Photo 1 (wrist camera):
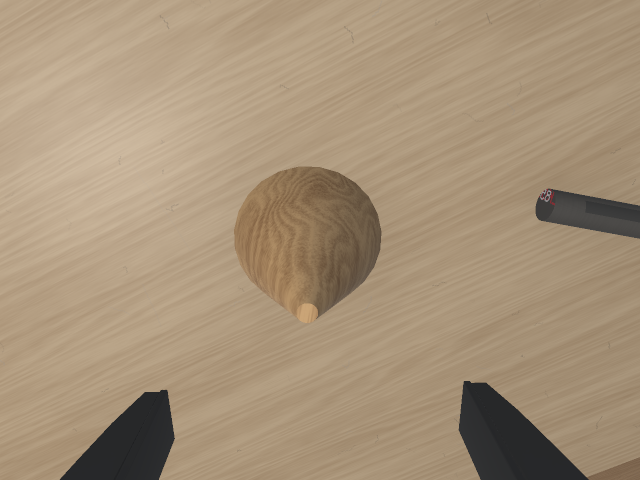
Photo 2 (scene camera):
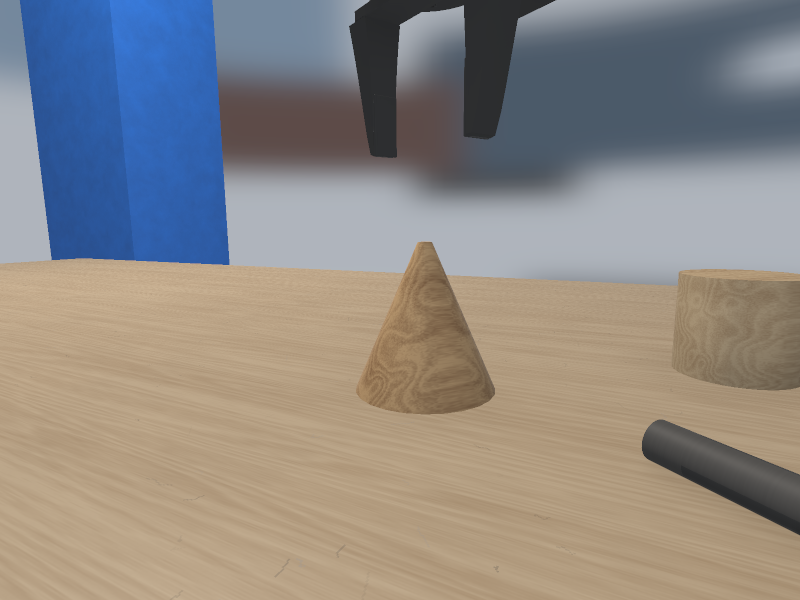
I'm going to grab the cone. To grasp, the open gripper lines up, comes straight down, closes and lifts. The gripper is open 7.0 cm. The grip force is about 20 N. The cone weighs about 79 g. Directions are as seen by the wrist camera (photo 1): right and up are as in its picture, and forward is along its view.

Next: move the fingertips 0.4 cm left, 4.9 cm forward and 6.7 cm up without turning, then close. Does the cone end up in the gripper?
No.

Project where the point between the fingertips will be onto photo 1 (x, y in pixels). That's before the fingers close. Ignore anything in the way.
[307, 168]

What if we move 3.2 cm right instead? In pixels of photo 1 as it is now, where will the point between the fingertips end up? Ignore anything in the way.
[450, 409]

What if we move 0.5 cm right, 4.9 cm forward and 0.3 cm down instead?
[331, 364]

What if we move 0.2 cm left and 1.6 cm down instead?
[309, 475]

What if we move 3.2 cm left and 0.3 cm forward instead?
[189, 404]

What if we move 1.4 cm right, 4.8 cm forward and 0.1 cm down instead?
[358, 360]

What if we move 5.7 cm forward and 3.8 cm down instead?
[317, 452]
